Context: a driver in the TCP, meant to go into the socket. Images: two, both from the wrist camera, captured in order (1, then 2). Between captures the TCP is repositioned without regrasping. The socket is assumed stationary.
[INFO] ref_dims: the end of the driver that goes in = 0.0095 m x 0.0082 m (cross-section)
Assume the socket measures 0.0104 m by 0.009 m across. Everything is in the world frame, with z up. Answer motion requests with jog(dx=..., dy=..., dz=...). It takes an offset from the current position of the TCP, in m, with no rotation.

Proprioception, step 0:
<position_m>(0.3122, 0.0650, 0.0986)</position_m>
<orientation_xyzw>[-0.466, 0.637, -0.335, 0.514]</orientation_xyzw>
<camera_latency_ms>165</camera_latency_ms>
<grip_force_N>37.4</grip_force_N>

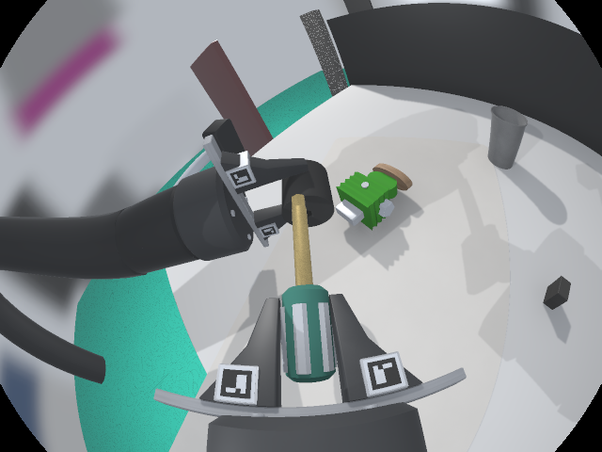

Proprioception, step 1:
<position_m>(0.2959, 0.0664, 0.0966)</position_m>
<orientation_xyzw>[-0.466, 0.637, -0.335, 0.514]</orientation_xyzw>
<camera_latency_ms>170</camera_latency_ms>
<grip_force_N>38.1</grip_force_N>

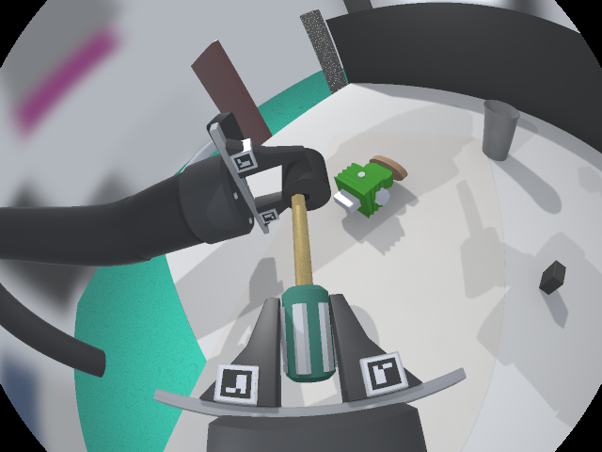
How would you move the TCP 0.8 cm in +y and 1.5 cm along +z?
jog(dx=0.0000, dy=0.0080, dz=0.0150)
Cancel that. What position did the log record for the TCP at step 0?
(0.3122, 0.0650, 0.0986)
